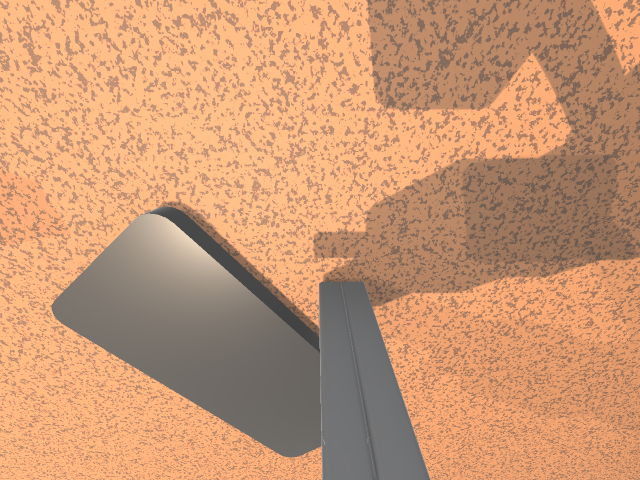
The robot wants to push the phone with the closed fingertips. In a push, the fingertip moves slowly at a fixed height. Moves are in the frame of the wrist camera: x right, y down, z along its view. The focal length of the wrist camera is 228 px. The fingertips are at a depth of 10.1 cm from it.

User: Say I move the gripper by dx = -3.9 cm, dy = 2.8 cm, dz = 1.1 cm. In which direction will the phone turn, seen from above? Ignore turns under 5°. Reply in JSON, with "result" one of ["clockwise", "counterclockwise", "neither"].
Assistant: {"result": "neither"}
